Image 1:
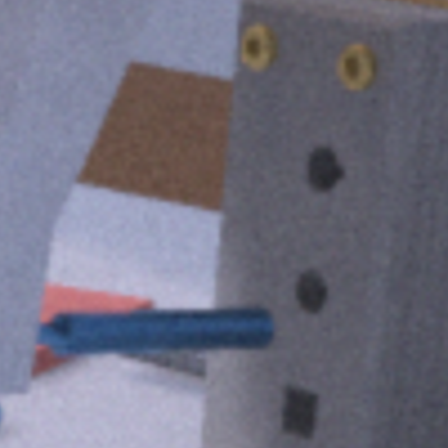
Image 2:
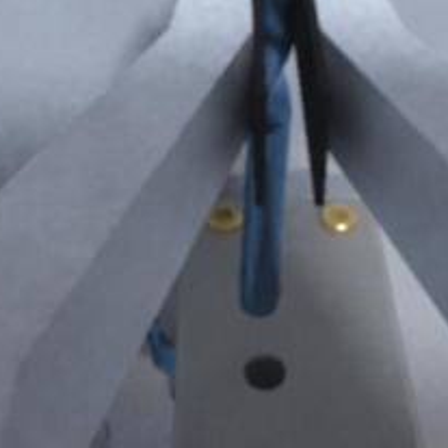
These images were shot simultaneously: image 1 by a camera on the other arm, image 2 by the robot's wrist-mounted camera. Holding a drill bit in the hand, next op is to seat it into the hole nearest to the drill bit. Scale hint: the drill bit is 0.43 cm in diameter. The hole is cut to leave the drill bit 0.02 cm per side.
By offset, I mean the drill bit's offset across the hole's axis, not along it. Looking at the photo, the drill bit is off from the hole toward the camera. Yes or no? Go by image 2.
No
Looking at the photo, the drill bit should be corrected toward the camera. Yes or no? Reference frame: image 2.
Yes
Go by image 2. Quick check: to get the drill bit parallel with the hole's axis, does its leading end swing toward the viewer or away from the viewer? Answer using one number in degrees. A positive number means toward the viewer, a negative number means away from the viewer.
+2
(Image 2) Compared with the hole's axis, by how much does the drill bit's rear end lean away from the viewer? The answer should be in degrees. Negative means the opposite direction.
-2
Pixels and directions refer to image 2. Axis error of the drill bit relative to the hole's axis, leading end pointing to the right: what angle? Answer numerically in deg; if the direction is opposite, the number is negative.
-1
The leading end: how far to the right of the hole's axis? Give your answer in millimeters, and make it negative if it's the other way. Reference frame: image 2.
-0.9
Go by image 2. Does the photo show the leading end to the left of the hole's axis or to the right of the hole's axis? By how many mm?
0.9 mm left
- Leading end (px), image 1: [263, 327]
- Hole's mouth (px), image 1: [310, 292]
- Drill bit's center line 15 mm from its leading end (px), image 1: [148, 331]
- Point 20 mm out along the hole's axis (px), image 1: [162, 303]
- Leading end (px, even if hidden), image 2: [258, 303]
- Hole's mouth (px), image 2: [264, 371]
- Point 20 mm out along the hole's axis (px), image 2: [268, 235]
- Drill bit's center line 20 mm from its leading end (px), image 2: [266, 165]
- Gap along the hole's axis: 6.8 mm
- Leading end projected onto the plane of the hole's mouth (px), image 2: [257, 346]
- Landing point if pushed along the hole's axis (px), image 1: [312, 323]
